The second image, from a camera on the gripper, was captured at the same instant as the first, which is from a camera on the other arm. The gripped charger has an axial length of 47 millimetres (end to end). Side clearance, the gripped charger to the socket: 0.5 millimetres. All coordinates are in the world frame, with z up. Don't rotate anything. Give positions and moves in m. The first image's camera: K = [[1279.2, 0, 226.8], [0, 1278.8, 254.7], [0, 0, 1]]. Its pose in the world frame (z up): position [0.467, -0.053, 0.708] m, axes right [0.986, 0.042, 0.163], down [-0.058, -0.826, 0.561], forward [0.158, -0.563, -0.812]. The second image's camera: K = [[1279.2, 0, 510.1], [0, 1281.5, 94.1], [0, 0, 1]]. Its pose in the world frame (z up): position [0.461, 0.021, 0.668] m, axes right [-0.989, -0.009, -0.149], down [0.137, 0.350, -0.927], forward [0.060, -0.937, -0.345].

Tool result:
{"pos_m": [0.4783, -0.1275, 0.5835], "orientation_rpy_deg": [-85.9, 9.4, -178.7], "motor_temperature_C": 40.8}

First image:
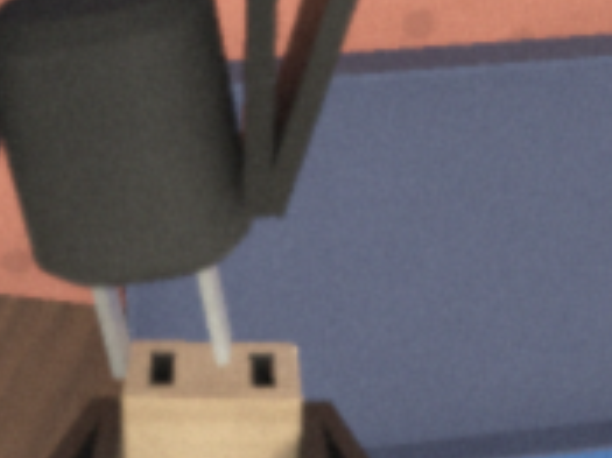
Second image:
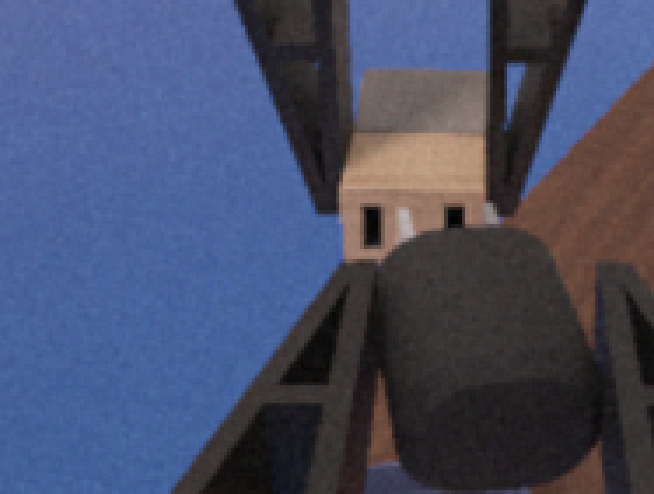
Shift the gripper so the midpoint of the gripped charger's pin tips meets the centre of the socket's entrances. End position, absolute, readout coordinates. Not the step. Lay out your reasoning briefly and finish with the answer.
Now at [0.4783, -0.1275, 0.5835]
Move by [0.0052, -0.0035, -0.0019]
x: 0.4783 + 0.0052 = 0.4835
y: -0.1275 - 0.0035 = -0.1310
z: 0.5835 - 0.0019 = 0.5816
=> [0.4835, -0.1310, 0.5816]
